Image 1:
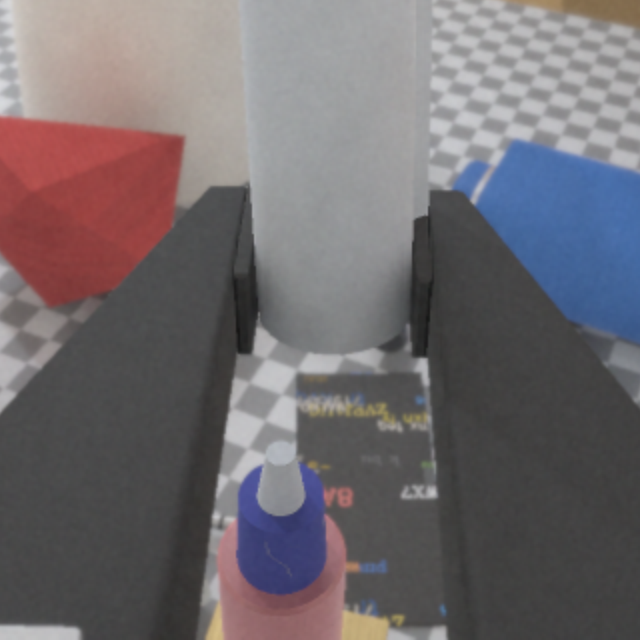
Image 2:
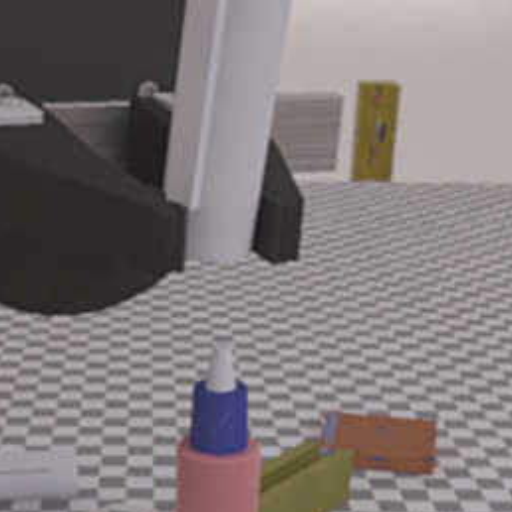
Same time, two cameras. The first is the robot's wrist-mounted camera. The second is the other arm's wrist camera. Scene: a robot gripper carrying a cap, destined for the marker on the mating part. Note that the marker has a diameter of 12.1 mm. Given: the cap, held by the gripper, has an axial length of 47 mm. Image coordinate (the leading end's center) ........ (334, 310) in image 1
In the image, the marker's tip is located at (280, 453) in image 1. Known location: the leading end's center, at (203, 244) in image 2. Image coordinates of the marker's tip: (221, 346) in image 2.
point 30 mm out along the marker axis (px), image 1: (278, 268)
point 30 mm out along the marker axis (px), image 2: (226, 188)
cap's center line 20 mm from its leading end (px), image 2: (219, 135)
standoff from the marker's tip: 21.0 mm
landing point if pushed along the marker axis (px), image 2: (200, 354)
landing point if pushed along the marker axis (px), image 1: (330, 432)
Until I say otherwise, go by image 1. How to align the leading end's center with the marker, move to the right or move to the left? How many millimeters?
6.2 mm left
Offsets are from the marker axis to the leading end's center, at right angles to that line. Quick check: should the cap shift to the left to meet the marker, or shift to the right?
It should shift to the left.
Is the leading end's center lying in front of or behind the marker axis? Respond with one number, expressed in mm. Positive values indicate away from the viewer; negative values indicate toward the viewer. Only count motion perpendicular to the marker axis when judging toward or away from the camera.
3.1
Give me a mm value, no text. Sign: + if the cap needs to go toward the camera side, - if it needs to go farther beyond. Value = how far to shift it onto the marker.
3.1
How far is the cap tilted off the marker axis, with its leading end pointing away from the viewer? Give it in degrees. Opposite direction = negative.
-10
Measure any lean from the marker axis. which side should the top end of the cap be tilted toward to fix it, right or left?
right
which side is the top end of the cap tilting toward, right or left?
left
